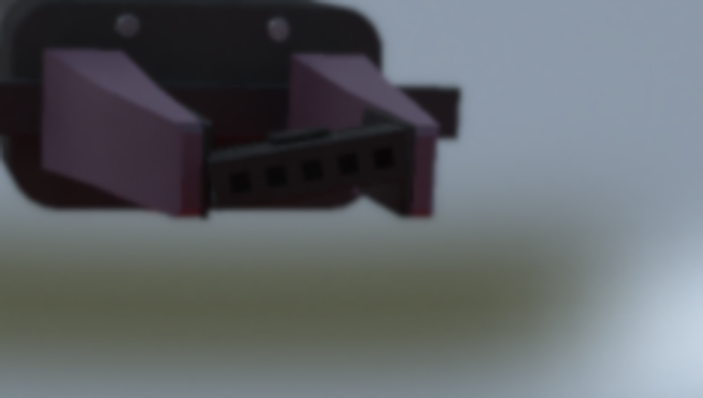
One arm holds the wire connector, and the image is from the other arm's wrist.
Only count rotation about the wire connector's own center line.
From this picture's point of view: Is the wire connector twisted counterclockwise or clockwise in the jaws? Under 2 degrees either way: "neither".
Counterclockwise
